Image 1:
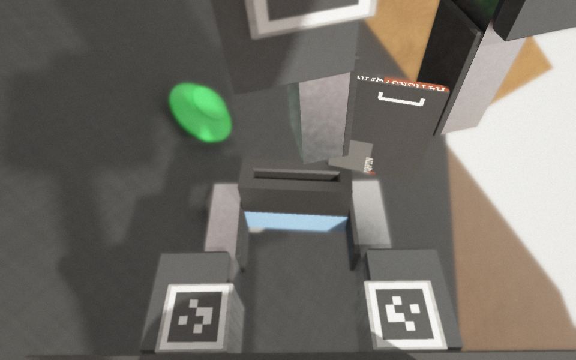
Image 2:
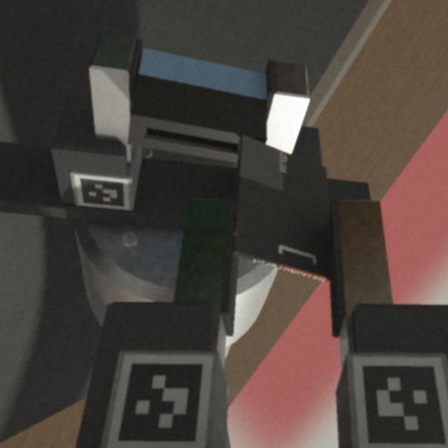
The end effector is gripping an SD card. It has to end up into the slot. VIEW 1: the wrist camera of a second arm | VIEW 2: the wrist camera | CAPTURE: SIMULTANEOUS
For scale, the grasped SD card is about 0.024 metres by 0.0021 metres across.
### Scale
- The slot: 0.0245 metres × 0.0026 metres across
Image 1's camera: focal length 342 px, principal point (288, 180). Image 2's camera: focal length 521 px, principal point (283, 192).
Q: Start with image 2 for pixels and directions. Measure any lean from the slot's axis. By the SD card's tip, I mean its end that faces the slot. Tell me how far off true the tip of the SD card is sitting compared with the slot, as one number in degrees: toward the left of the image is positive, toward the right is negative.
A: -2.1°

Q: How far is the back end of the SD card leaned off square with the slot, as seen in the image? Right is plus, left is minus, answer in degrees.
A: -2.1°

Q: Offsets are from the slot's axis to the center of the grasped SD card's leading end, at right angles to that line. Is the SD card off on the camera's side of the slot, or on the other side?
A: the other side

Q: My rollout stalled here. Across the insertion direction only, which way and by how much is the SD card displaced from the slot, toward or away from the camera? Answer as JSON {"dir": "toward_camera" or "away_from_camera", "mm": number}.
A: {"dir": "away_from_camera", "mm": 2.5}

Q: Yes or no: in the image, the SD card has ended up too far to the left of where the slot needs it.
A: No

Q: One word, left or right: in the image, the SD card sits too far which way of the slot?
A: right

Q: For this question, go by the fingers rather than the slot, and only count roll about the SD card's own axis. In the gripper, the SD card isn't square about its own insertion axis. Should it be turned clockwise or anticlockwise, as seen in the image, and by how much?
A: anticlockwise, 30.0°

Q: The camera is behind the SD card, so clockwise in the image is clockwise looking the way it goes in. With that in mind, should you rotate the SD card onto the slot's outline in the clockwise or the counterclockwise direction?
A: Rotate it in the counterclockwise direction.

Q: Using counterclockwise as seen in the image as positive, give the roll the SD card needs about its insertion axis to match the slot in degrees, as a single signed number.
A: 13.3

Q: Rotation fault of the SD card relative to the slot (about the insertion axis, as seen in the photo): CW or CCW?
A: CW
